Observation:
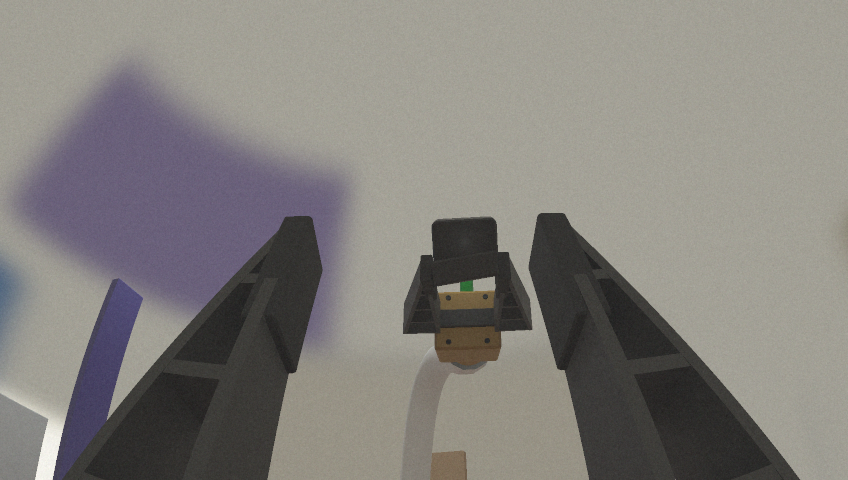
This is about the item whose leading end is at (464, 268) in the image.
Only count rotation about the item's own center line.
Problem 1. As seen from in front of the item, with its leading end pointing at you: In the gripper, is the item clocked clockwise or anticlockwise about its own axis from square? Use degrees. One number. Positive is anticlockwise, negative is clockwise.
+8.0
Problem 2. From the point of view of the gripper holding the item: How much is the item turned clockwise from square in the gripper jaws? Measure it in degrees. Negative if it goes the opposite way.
+8.0
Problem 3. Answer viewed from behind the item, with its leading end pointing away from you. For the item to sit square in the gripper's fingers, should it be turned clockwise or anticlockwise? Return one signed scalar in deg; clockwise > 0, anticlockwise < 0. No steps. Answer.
-8.0
